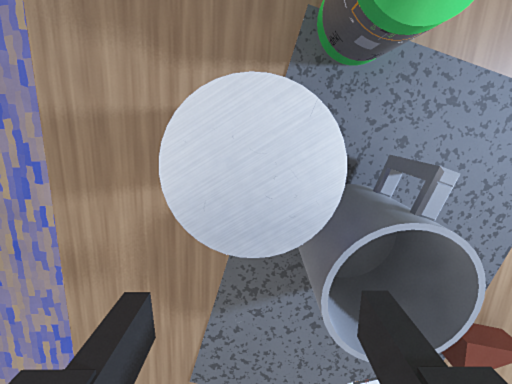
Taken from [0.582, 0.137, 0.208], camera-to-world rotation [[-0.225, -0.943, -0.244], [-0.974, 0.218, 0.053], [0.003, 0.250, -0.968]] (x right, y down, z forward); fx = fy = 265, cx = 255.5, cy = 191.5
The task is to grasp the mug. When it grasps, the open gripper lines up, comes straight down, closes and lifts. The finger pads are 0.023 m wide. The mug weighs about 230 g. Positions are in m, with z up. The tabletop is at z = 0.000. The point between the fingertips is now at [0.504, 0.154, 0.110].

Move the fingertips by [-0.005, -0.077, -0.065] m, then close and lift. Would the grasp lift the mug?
Yes
